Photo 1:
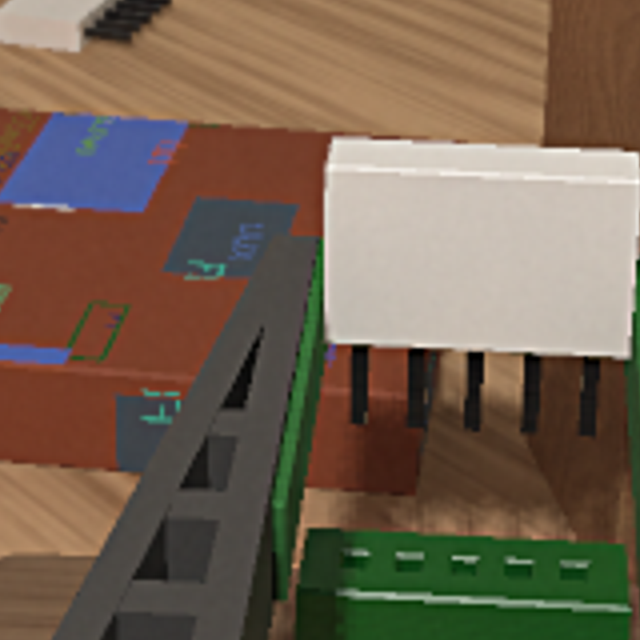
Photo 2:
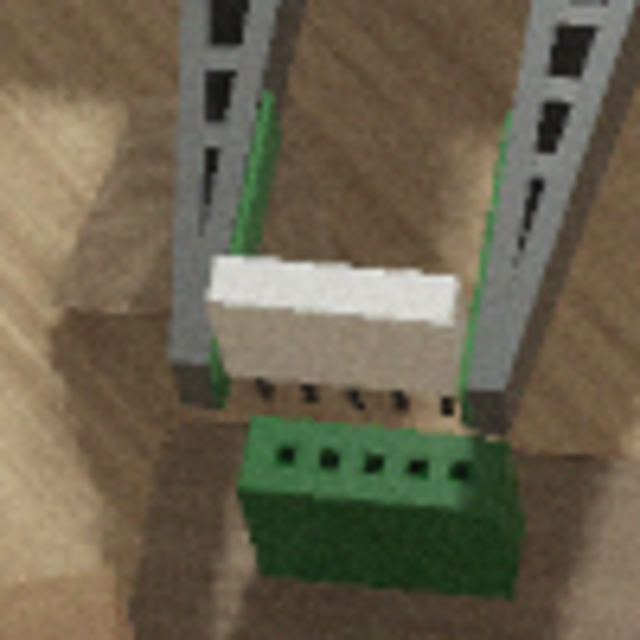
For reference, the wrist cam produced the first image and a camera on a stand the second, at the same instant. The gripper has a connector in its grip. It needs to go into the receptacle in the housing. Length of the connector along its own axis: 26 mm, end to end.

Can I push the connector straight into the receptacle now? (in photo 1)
Yes. It's lined up and straight, so slide it straight in.
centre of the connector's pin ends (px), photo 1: [472, 426]
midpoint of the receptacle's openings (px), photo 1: [464, 565]
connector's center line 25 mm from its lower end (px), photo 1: [483, 173]
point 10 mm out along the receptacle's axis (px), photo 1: [469, 473]
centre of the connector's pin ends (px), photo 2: [358, 402]
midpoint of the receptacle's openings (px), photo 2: [373, 463]
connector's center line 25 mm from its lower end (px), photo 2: [333, 295]
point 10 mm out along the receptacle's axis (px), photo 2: [363, 424]
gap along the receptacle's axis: 15.1 mm
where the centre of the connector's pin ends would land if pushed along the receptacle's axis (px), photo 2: [372, 462]
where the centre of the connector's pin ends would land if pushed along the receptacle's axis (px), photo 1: [465, 566]
